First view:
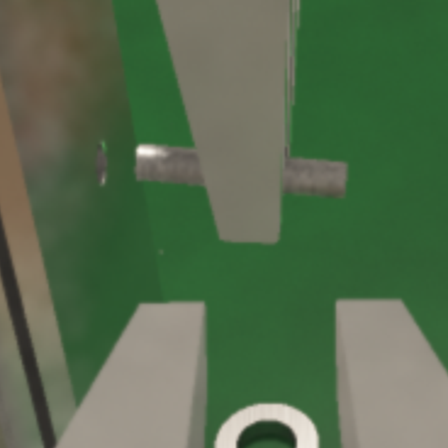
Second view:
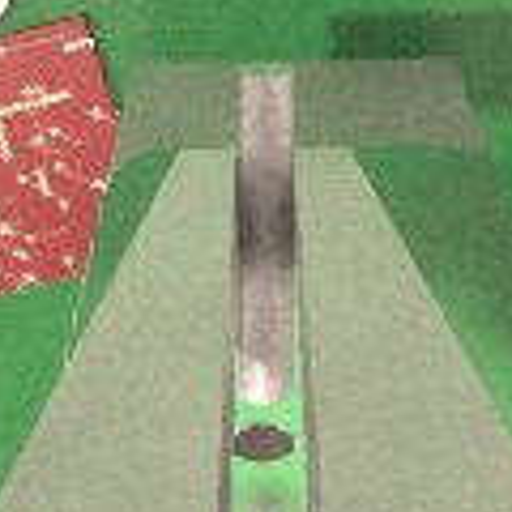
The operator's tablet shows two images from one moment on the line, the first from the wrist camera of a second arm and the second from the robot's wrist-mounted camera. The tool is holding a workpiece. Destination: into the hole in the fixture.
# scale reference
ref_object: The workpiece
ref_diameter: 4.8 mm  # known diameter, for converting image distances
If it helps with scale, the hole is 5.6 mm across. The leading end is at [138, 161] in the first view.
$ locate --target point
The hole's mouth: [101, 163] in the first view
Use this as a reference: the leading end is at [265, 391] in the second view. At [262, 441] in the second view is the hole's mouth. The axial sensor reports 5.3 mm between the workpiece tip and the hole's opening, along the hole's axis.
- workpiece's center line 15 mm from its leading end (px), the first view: [248, 171]
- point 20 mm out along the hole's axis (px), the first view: [246, 165]
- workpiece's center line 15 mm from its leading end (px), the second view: [265, 222]
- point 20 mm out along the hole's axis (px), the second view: [258, 228]
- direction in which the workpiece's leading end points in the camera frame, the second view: [0.00, 0.98, 0.18]
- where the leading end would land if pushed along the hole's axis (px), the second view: [266, 446]
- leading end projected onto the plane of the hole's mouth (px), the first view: [100, 161]

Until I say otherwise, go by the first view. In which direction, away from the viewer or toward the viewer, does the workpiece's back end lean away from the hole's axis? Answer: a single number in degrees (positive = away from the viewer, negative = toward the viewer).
2.8

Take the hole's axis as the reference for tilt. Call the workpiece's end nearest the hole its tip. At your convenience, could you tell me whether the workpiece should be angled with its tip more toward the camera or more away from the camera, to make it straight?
Away

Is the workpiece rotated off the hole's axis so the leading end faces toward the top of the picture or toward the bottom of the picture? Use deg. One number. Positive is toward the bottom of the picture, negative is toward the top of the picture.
-4.3

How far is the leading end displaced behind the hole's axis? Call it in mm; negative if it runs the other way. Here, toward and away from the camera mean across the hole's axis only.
-1
